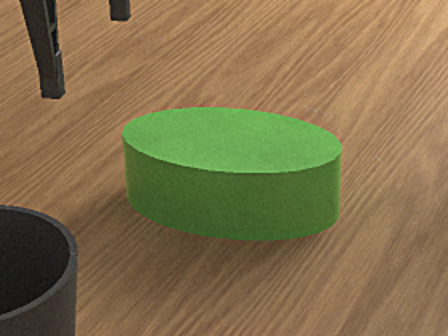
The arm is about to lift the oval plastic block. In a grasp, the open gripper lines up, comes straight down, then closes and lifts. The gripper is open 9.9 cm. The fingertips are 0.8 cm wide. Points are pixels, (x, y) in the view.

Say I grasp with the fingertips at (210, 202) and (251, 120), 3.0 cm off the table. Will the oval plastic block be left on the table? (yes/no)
no
